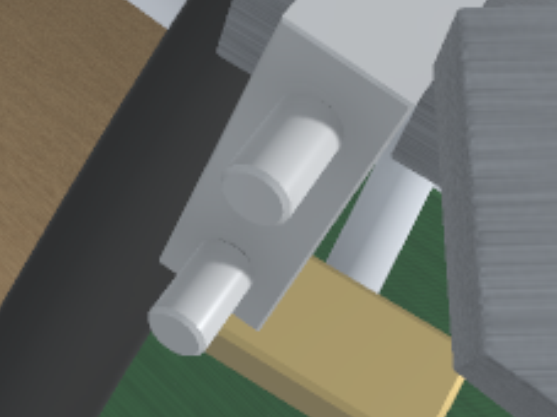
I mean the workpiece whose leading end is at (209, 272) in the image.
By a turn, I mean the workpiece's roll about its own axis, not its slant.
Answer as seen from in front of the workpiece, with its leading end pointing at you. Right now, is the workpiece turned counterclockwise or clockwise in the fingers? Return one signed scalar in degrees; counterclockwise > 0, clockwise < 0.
-5.0
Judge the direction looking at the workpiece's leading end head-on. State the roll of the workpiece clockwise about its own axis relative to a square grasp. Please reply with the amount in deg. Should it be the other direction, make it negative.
5.0
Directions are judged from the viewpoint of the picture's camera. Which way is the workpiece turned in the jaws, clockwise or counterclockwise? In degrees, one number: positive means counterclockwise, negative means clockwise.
-5.0
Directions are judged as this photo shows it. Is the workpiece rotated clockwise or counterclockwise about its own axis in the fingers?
clockwise
